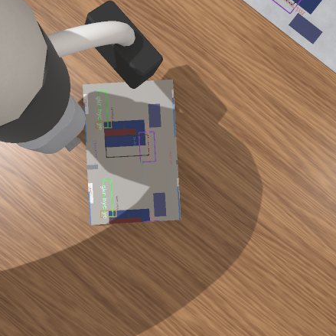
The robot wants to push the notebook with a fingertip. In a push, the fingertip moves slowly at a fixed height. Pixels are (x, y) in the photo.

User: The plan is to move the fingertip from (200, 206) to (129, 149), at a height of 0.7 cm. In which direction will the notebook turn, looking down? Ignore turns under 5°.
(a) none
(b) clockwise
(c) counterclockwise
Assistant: b
